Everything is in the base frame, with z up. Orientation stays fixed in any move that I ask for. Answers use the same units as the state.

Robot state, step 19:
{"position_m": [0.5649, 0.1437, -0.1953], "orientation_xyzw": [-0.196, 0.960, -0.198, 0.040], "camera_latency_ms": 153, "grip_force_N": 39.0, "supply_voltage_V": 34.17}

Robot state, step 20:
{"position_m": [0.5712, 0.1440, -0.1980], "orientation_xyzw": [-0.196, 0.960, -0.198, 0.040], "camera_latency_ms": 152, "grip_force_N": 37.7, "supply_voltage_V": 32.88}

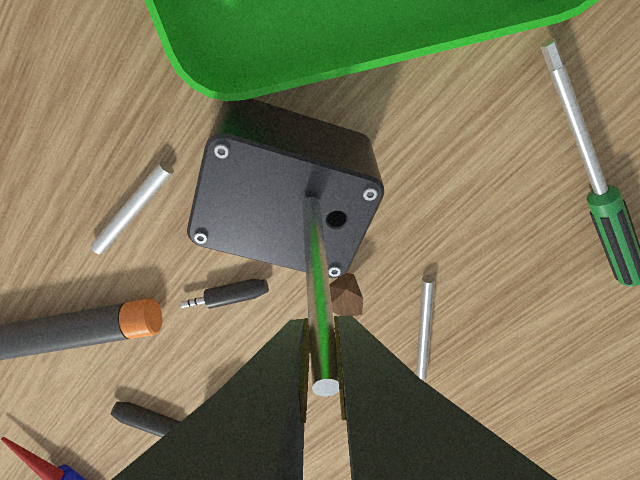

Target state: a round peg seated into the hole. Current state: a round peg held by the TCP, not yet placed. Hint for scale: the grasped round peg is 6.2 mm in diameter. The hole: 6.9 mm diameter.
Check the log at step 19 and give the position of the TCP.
[0.5649, 0.1437, -0.1953]
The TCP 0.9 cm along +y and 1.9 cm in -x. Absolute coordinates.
[0.5522, 0.1530, -0.1980]
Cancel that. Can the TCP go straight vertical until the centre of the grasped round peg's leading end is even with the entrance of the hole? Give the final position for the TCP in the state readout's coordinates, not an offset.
[0.5712, 0.1440, -0.2004]
